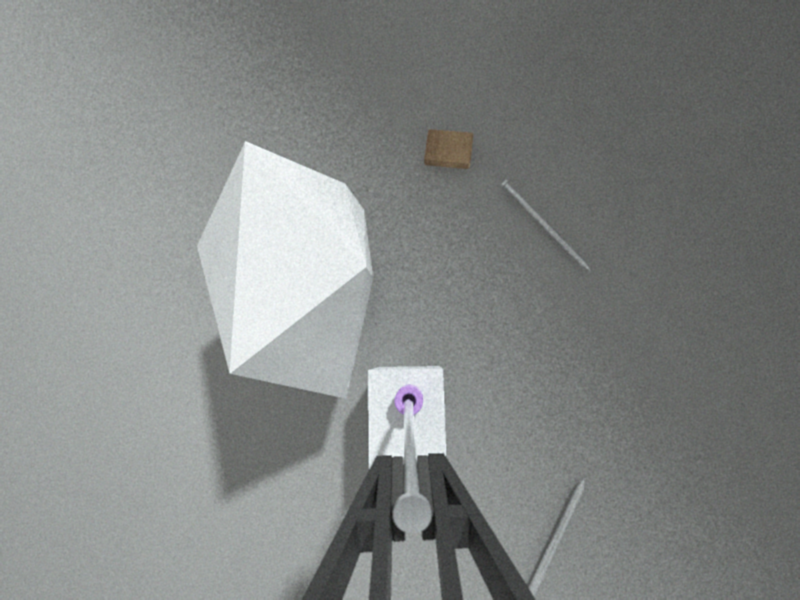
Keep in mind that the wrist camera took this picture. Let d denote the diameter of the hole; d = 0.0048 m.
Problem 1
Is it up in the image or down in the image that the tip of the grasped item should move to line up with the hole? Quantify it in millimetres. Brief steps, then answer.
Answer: Tip at (408, 400), hole at (408, 401)
Gap along the axis ≈ 4.0 mm
Pushed straight in, it lands at (408, 398)
Its miss has a component of 2.3 px up in the image
Scale that way ≈ 3.16 px/mm
Offset = 2.3 / 3.16 = 0.7 mm
Answer: 0.7 mm down
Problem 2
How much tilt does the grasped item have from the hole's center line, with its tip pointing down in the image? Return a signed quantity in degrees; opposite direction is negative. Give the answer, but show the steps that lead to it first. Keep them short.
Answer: Tip at (408, 400)
50 mm back along its center line: (411, 496)
If it were straight, that would be at (395, 436)
The difference has a component of 61.7 px down in the image
At about 6.12 px/mm, that's 61.7 / 6.12 = 10.1 mm
Its rear end leans asin(10.1 / 50) = 12° that way, so its tip points up in the image
Answer: -12
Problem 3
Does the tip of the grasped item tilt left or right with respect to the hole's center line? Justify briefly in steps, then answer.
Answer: Tip at (408, 400)
50 mm back along its center line: (411, 496)
If it were straight, that would be at (395, 436)
The difference has a component of 15.6 px right
At about 5.75 px/mm, that's 15.6 / 5.75 = 2.7 mm
Its rear end leans asin(2.7 / 50) = 3° that way, so its tip points left
Answer: Left
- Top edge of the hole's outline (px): (408, 393)
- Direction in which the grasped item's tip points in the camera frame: [0.01, -0.05, 1.00]
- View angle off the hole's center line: 8 degrees
